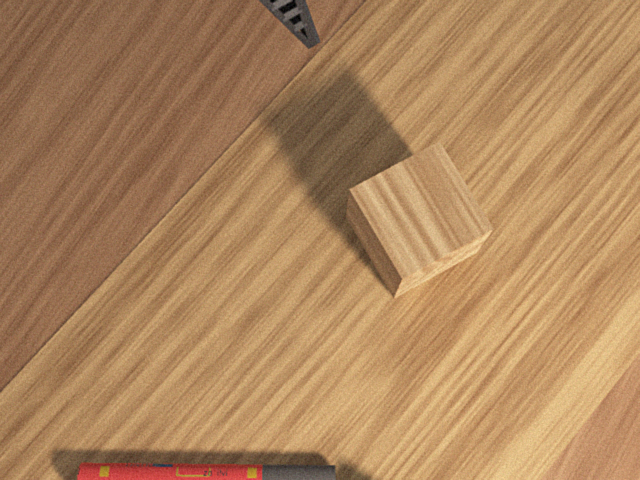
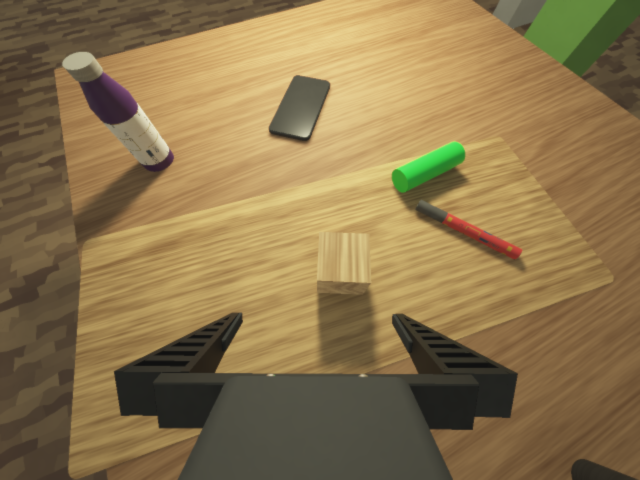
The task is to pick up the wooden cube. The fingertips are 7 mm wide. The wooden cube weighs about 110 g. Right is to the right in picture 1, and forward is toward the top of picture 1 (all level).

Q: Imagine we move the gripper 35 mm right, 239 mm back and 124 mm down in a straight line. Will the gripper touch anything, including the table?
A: Yes
